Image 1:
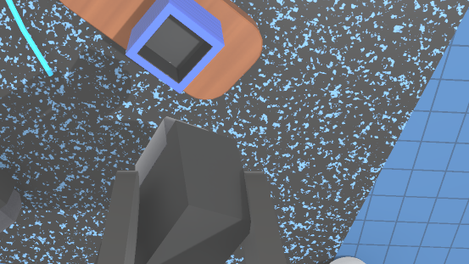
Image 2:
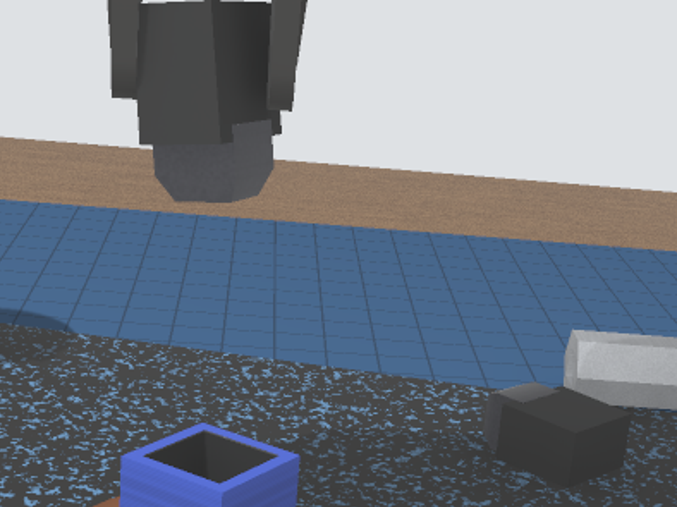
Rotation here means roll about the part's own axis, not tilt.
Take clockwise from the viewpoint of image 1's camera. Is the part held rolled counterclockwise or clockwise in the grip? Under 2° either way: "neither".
clockwise
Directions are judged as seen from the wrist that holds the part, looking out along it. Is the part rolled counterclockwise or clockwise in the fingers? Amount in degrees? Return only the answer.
27° clockwise
